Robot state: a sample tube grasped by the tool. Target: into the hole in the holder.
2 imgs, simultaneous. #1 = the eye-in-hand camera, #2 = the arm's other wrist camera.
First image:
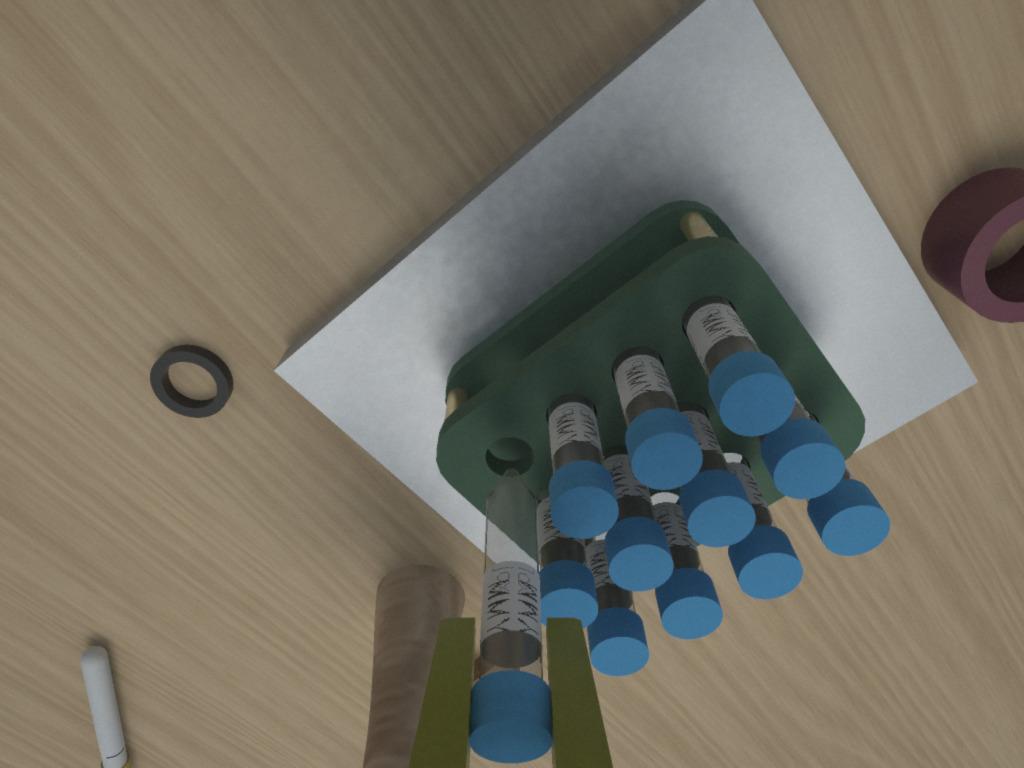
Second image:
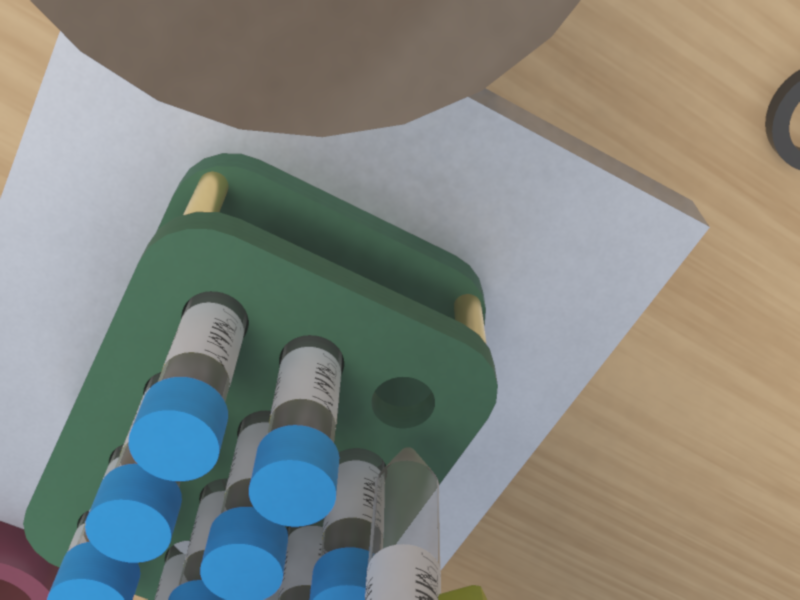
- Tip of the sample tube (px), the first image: (511, 472)
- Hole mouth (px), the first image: (509, 457)
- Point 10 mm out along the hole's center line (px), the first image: (509, 486)
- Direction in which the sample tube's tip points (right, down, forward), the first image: [0.00, -0.57, 0.82]
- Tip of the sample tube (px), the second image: (408, 453)
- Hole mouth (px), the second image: (403, 403)
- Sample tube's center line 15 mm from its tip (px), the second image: (406, 514)
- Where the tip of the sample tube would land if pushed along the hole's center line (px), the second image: (407, 417)
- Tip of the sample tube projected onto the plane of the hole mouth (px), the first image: (511, 445)
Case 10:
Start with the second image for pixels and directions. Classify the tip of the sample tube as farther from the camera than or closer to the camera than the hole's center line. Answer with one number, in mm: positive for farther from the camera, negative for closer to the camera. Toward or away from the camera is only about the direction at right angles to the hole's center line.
3
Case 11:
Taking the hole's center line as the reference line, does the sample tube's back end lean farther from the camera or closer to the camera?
Closer
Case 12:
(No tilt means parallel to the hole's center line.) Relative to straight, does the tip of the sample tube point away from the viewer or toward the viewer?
away
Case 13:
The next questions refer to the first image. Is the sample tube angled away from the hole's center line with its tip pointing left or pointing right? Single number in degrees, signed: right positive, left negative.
0
